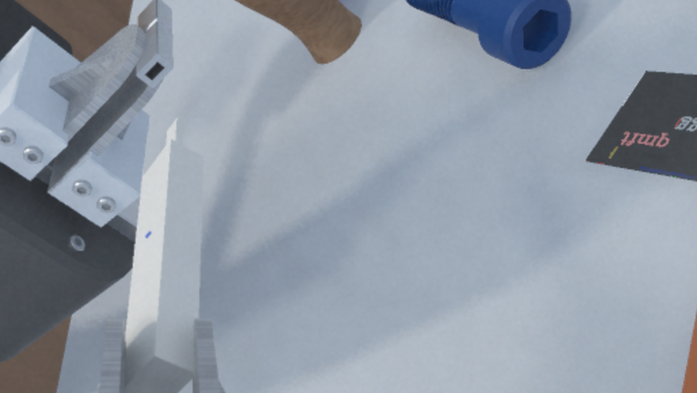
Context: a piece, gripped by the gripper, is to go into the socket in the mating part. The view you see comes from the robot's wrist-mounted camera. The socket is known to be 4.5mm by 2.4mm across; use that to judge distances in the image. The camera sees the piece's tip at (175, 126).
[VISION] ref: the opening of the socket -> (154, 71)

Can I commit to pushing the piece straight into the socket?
No. Tilt the piece's tail end 3.3 degrees right, pivoting on its leading end. Twist it 10.7 degrees clockwise, as seen from its tail end. Shift the piece 0.0044 m left and 0.0005 m away from the camera. Then push it straight in.
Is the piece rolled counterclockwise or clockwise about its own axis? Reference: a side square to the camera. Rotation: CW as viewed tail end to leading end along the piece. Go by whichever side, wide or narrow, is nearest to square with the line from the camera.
clockwise
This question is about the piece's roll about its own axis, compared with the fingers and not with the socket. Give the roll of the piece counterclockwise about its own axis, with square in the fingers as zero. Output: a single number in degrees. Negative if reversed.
-31.2
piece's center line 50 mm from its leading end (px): (163, 290)
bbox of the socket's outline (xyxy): [144, 61, 165, 80]
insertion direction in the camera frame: [-0.02, -0.72, 0.69]
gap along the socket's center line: 0.0233 m
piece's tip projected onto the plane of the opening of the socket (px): (173, 69)
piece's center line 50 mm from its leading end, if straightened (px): (180, 289)
